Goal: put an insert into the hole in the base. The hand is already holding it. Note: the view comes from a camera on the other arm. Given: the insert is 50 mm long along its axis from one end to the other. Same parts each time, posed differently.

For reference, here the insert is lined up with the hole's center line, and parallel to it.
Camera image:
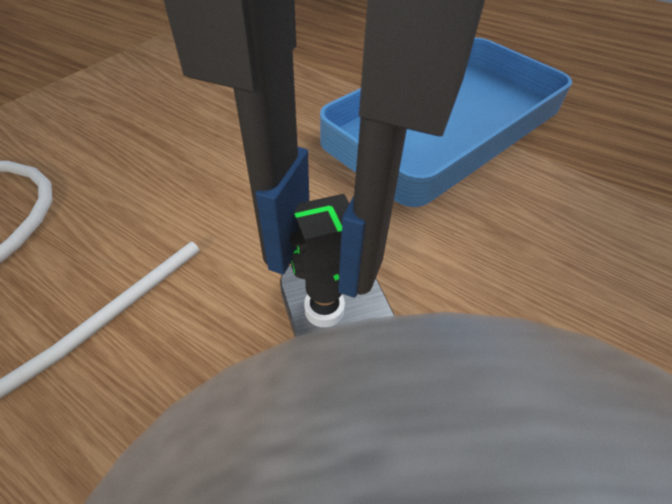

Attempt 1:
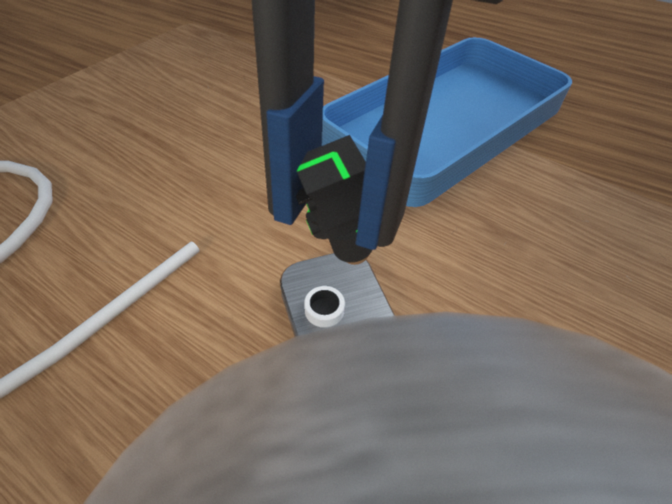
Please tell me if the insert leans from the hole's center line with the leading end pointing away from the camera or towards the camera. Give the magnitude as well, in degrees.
6° away

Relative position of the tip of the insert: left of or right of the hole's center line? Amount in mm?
12.1 mm right
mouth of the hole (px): (324, 302)
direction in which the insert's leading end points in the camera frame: [0.20, 0.53, 0.82]

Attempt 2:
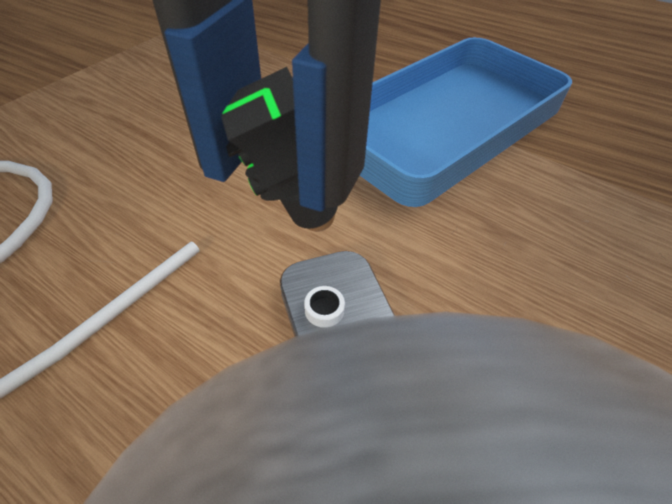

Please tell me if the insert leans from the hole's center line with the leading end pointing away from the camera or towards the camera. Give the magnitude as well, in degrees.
8° away

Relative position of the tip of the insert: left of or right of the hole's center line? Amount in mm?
1.8 mm left
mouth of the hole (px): (324, 302)
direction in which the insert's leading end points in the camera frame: [0.27, 0.49, 0.83]

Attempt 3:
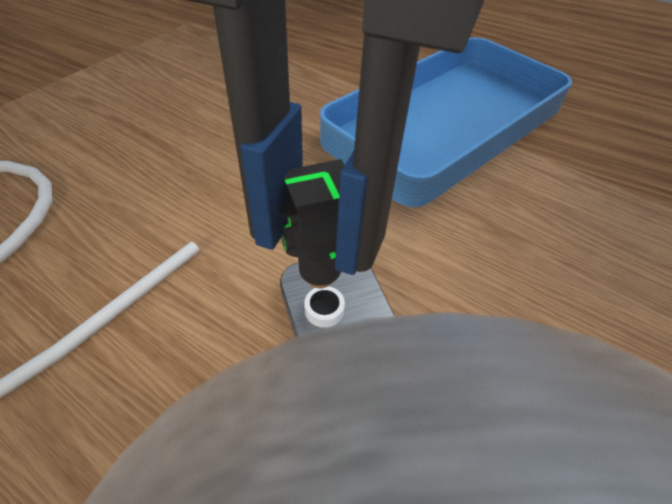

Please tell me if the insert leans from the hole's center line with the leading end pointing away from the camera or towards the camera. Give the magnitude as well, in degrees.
0°

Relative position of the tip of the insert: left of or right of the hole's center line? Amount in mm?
1.8 mm left
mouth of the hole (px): (324, 302)
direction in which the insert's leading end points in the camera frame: [-0.03, 0.62, 0.79]

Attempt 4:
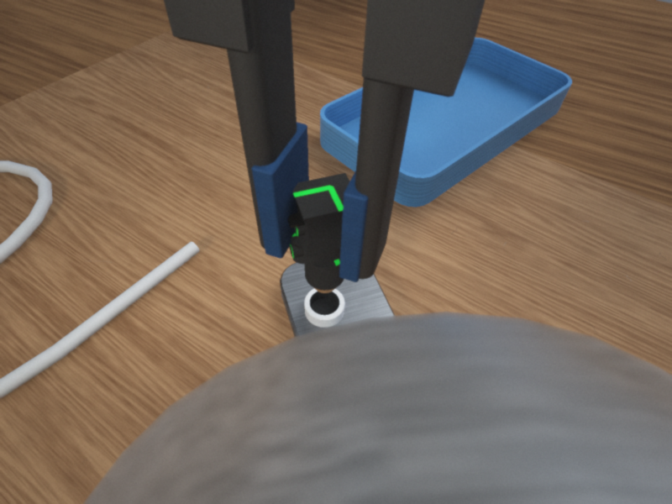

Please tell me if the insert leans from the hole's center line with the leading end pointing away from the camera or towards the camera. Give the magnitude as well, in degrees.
0°

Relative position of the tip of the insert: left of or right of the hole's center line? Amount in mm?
0.0 mm
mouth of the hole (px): (324, 302)
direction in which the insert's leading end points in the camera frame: [-0.03, 0.62, 0.79]

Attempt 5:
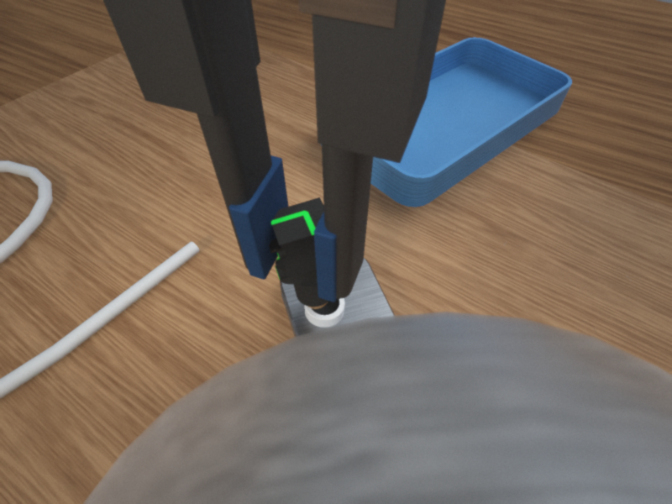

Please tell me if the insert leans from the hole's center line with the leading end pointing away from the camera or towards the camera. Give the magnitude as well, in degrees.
1° towards

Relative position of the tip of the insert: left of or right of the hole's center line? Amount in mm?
3.6 mm left
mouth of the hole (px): (324, 302)
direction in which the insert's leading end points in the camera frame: [0.08, 0.62, 0.78]

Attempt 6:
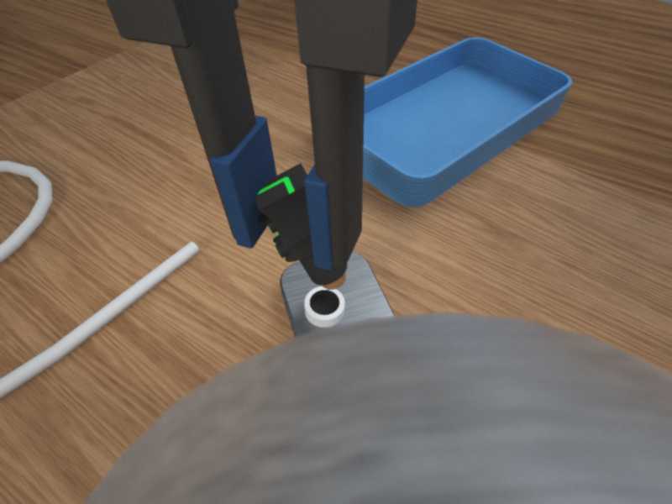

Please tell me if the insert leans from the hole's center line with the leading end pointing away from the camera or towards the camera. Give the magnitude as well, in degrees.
9° towards

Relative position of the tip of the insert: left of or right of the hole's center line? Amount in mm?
4.1 mm right
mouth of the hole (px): (324, 302)
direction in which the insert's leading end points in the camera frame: [0.37, 0.69, 0.62]
